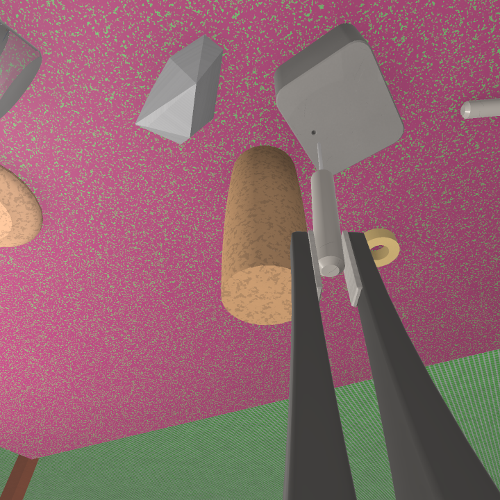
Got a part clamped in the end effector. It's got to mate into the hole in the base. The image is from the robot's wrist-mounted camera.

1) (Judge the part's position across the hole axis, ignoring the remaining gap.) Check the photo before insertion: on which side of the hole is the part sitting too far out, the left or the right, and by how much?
The right, 1.2 mm
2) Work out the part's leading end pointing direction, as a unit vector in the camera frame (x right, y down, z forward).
[0.08, -0.67, 0.73]
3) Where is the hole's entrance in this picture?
(314, 132)
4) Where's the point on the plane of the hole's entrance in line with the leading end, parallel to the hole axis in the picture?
(316, 132)
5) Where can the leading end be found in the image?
(318, 141)
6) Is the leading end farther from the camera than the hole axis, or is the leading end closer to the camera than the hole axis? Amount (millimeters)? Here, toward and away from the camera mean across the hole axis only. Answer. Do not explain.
0.4 mm farther
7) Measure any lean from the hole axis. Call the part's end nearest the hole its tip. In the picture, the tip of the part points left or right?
right
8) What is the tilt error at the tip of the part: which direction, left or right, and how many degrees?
Right, 4°
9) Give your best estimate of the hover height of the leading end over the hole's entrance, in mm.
10.5
